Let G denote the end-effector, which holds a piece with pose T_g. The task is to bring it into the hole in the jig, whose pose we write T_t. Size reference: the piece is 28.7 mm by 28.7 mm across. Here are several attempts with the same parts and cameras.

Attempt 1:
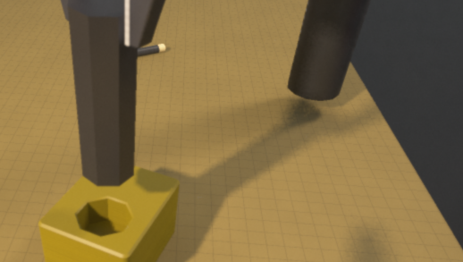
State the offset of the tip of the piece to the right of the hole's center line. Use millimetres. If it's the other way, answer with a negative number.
3.3
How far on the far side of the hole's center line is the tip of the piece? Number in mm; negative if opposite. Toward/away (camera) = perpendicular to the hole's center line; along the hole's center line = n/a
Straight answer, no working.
7.1
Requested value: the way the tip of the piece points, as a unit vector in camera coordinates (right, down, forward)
[-0.04, 0.67, 0.75]

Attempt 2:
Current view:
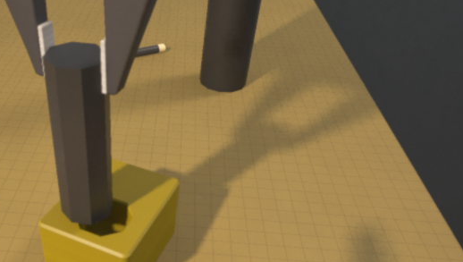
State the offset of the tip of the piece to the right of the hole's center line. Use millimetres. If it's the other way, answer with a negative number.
-9.9
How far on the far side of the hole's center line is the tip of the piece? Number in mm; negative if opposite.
6.2
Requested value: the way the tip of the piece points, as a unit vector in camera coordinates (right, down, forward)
[-0.03, 0.75, 0.66]

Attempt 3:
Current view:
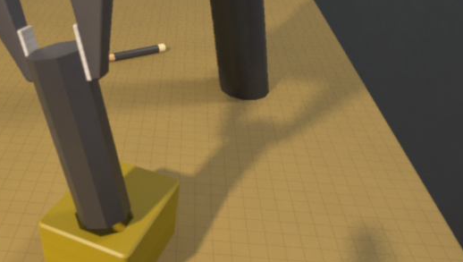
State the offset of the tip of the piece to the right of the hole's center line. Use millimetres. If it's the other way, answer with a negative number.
0.6
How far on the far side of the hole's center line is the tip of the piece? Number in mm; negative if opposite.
-3.9
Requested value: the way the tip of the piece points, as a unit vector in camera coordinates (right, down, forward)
[0.19, 0.82, 0.54]

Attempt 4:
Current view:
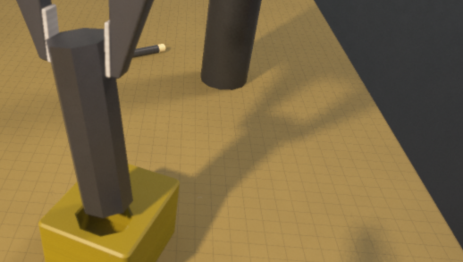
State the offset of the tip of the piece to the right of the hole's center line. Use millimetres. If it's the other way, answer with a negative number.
2.0
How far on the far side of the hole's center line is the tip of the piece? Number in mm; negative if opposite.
2.9
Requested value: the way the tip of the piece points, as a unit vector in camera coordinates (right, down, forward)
[0.09, 0.80, 0.60]

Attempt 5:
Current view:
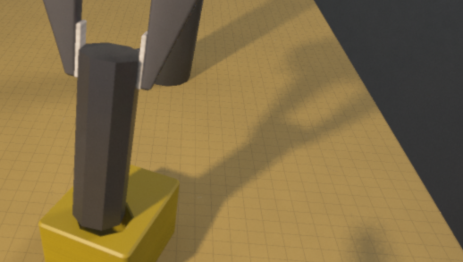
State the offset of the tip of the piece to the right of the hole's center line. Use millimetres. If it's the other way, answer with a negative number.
-3.3
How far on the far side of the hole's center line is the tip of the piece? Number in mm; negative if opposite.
-1.4
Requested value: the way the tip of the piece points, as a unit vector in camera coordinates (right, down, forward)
[-0.12, 0.82, 0.56]

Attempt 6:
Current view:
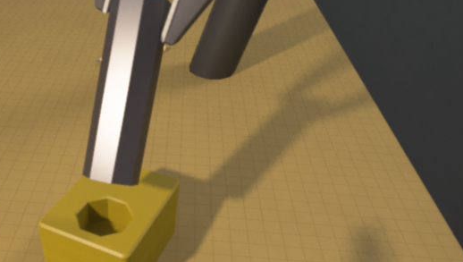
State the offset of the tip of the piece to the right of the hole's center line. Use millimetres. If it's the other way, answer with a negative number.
4.2
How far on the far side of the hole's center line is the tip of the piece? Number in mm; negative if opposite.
-5.1
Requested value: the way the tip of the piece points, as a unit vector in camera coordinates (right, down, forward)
[-0.19, 0.97, 0.15]

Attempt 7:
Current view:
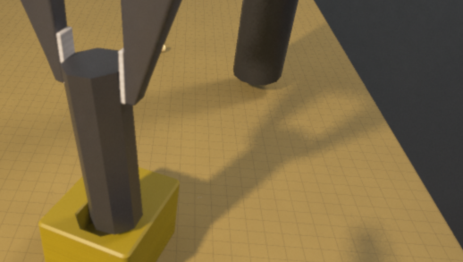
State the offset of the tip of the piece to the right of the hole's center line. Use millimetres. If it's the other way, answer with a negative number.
7.3
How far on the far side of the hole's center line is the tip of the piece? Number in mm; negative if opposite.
-3.9
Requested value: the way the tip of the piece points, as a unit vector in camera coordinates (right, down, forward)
[0.06, 0.74, 0.67]

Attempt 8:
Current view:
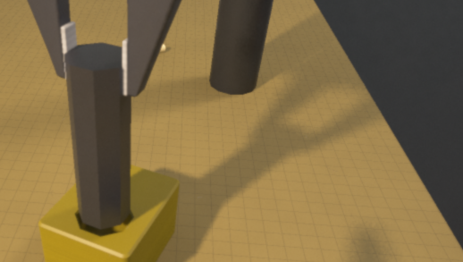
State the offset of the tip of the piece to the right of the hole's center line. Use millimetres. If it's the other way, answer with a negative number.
0.0
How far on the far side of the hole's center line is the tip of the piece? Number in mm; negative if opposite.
0.0
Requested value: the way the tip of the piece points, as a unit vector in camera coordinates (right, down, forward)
[-0.03, 0.75, 0.66]
